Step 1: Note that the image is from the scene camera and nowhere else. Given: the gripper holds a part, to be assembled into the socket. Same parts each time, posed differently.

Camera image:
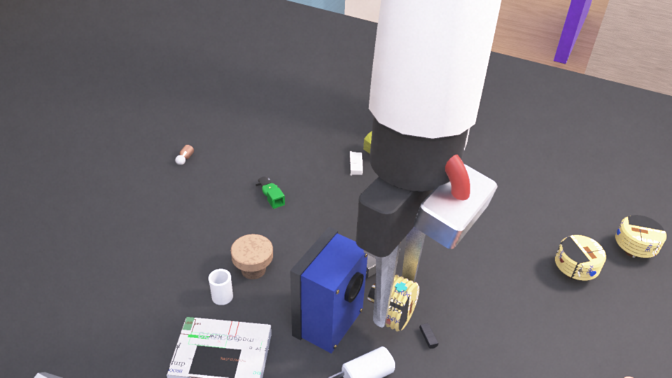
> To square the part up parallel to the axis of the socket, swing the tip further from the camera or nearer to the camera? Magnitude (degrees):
Nearer, 1°
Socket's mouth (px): [356, 288]

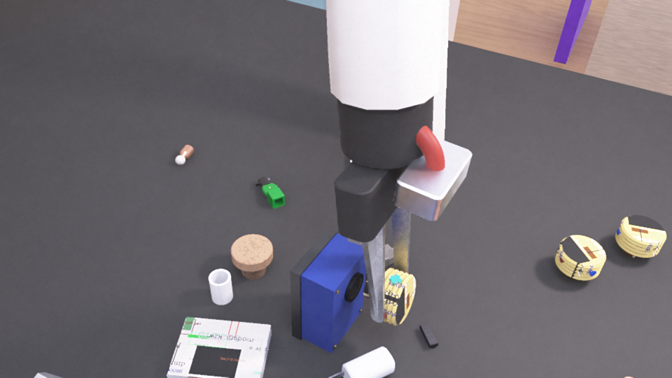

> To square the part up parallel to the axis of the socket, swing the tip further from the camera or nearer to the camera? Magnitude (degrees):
Nearer, 4°
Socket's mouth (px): [356, 288]

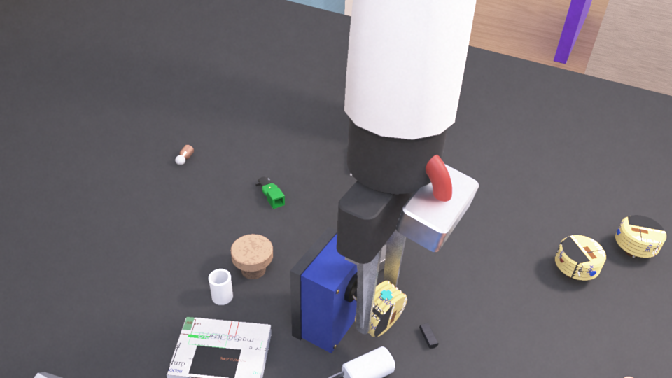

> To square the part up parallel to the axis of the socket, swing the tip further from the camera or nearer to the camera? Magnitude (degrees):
Nearer, 4°
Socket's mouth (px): [356, 288]

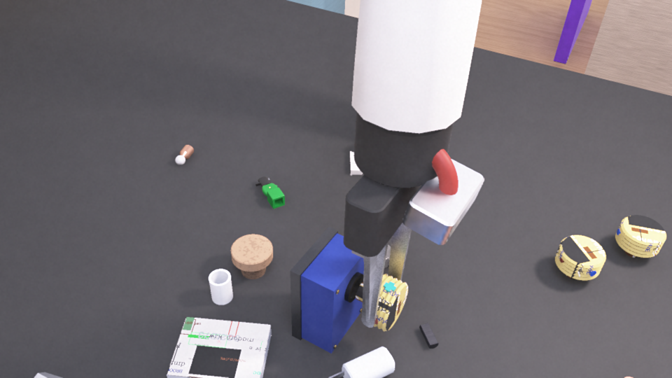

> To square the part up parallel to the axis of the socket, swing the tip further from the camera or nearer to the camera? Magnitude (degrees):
0°
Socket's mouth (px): [356, 288]
